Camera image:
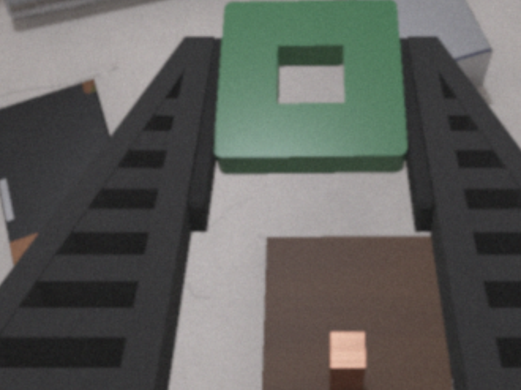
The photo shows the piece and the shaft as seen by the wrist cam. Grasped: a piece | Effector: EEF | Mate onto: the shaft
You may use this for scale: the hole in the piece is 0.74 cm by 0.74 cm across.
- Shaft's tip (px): (347, 349)
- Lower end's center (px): (311, 93)
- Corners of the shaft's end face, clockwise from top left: (330, 332), (364, 332), (365, 367), (331, 367)
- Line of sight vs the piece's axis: 30°
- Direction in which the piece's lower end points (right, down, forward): [0.03, 0.58, 0.82]
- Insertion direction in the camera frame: [0.01, 0.58, 0.82]
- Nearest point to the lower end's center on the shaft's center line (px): (366, 173)
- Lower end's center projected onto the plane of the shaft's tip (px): (314, 293)
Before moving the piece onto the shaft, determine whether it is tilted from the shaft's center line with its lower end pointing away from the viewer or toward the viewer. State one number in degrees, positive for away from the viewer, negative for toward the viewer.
0
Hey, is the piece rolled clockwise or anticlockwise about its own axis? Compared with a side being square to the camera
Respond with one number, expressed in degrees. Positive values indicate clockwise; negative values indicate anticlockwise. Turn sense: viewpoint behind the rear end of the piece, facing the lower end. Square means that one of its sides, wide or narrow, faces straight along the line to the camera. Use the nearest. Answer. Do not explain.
+3
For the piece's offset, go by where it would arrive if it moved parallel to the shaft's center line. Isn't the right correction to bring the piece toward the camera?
Yes
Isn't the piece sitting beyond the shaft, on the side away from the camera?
Yes
